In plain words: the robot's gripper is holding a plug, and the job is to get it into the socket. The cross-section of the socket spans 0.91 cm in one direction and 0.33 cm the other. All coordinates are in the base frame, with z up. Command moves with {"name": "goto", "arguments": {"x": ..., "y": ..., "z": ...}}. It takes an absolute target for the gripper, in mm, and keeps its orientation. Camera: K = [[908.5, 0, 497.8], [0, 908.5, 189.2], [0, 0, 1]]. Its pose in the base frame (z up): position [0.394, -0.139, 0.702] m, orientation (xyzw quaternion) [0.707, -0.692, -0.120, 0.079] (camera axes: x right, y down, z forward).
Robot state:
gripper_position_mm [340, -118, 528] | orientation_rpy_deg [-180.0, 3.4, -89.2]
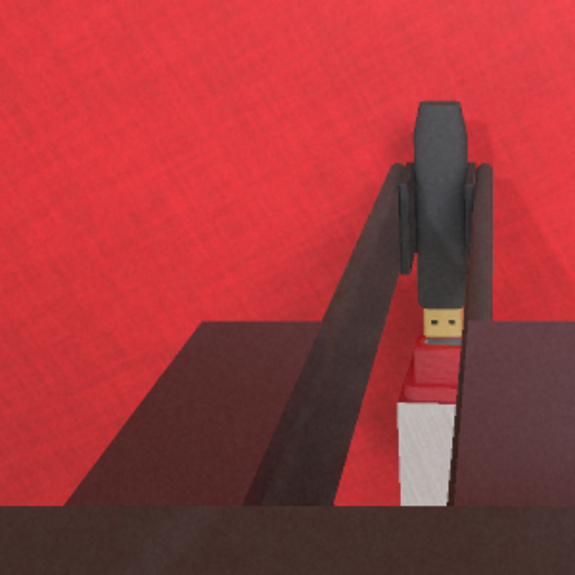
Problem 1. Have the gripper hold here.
{"name": "goto", "arguments": {"x": 340, "y": -118, "z": 528}}

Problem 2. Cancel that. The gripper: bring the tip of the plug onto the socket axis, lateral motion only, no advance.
{"name": "goto", "arguments": {"x": 340, "y": -118, "z": 524}}
